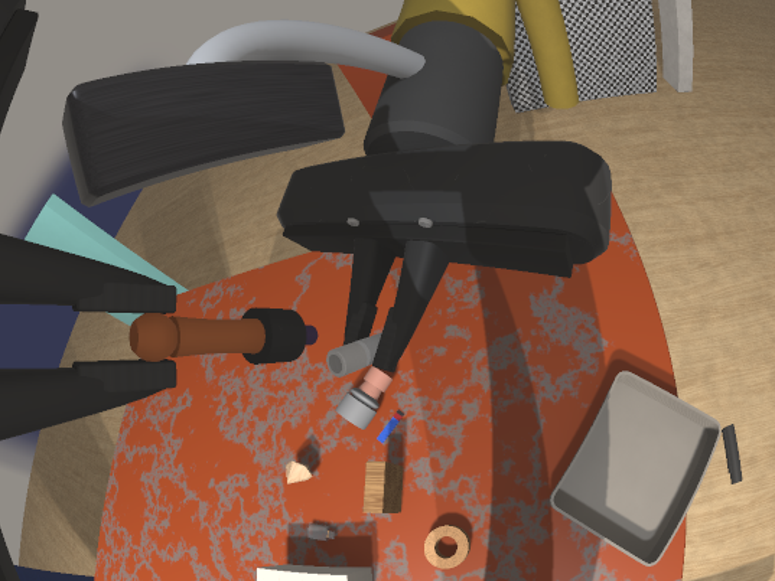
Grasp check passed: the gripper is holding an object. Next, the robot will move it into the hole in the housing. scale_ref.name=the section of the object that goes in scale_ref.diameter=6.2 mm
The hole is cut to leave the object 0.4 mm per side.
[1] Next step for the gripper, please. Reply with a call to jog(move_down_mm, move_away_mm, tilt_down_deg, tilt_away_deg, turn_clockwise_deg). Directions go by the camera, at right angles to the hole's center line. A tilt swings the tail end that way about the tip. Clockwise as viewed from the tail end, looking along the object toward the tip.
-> jog(11.5, 9.0, 10, 12, 0)
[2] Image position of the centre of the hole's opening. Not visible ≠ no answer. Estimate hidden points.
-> (335, 363)
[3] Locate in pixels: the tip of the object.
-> (311, 335)
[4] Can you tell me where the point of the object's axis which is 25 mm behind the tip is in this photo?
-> (245, 336)
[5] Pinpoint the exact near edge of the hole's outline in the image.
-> (341, 362)
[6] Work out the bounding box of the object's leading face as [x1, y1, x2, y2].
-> [304, 325, 318, 344]
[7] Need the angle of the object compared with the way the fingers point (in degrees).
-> 0°
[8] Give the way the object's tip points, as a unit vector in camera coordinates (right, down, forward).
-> [0.64, 0.01, 0.77]
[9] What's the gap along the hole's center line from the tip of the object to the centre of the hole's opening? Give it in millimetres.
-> 12 mm
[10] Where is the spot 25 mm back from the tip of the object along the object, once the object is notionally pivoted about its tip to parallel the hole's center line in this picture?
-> (240, 355)
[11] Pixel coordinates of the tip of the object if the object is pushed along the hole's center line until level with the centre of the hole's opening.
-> (340, 326)
